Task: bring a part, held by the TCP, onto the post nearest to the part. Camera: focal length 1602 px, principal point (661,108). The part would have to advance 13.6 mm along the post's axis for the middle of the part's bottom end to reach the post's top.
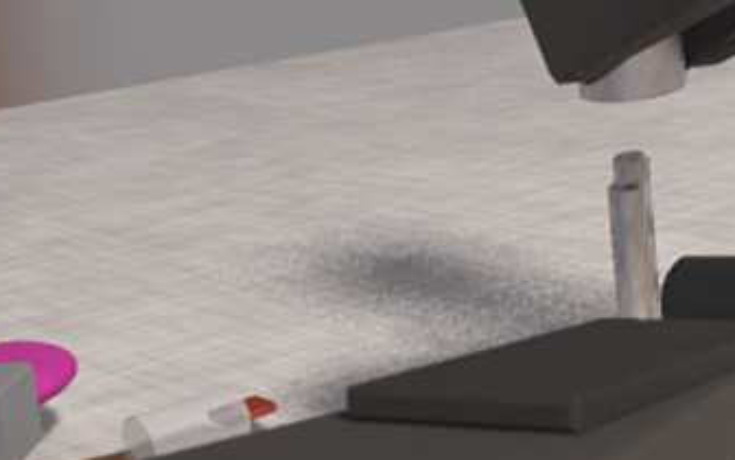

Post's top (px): (626,181)
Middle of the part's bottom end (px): (633,90)
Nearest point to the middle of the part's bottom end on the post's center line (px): (619,93)
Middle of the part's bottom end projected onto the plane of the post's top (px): (640,177)
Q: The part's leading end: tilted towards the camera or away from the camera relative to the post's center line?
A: Away
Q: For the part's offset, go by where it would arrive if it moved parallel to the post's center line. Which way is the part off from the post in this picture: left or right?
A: right
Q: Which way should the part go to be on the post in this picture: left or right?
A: left
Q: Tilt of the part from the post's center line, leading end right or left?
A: Right
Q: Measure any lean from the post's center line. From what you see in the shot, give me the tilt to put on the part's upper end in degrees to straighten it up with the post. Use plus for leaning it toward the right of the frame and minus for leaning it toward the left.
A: 3°
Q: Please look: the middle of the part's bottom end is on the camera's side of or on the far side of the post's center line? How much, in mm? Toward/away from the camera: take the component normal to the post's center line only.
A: 1.8 mm to the far side
